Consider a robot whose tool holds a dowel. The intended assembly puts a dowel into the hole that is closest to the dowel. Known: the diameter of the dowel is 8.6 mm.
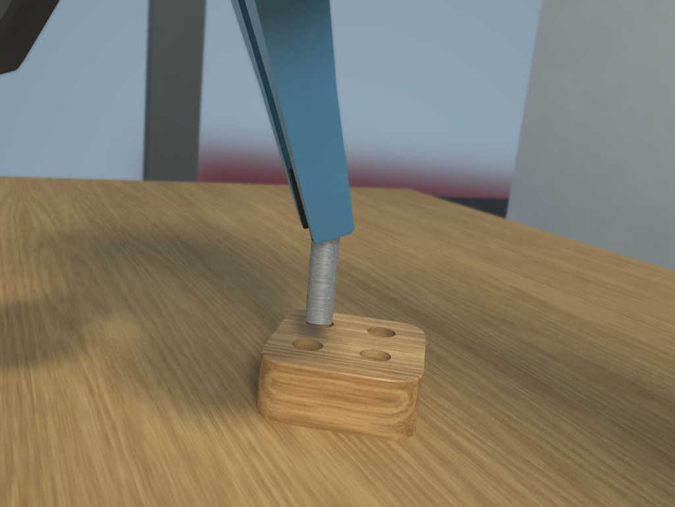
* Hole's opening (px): (307, 344)
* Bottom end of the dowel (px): (318, 324)
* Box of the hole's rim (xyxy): [292, 338, 323, 350]
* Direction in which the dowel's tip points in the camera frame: [-0.09, 0.99, 0.13]
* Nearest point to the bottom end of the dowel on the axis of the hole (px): (309, 324)

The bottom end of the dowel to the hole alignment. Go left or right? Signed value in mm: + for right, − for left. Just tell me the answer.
-2.7

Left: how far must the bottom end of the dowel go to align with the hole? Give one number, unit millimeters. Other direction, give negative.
2.7

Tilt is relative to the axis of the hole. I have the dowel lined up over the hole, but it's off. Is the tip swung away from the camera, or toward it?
Toward the camera.

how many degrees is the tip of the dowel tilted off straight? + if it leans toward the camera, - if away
+6°
